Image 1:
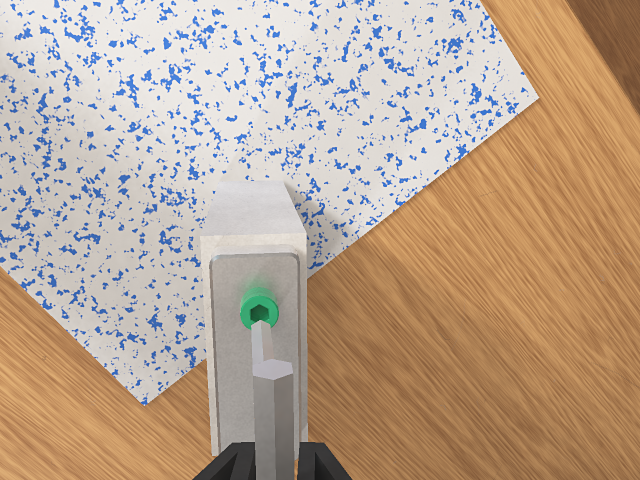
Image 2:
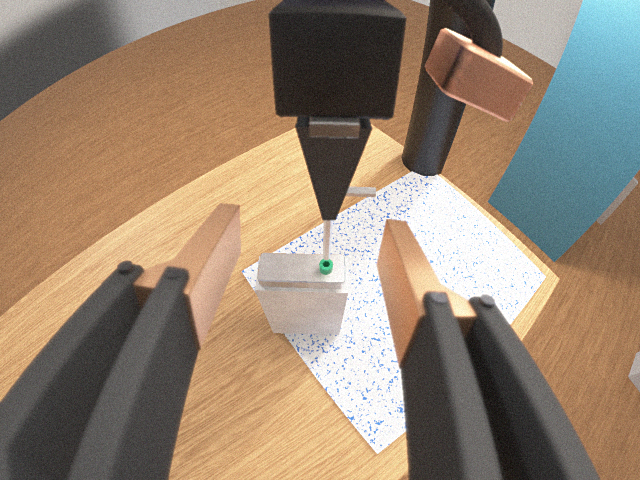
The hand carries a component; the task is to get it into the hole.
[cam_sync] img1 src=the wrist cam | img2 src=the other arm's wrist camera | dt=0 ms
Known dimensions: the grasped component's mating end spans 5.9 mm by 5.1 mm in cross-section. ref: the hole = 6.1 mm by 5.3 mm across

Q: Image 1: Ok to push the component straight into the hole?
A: Yes. It's lined up and straight, so slide it straight in.

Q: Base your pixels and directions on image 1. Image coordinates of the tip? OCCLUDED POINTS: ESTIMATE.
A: [260, 329]

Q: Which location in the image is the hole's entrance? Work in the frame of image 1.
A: [259, 314]

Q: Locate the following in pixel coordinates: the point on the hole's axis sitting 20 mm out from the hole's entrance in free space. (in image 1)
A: [261, 343]

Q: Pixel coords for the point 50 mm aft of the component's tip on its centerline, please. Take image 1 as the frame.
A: [268, 436]

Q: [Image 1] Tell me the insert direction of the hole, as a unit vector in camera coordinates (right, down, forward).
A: [-0.13, -0.24, 0.96]

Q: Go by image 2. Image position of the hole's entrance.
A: [326, 264]

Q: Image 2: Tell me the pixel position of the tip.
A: [326, 257]

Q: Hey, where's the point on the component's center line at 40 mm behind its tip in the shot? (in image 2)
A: [327, 226]

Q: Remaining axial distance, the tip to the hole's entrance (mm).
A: 11 mm

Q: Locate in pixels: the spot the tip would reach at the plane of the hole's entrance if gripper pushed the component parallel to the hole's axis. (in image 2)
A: [326, 264]

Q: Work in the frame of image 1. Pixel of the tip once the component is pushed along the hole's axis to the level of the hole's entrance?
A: [259, 314]

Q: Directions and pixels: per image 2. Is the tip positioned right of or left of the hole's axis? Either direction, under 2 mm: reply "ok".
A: ok
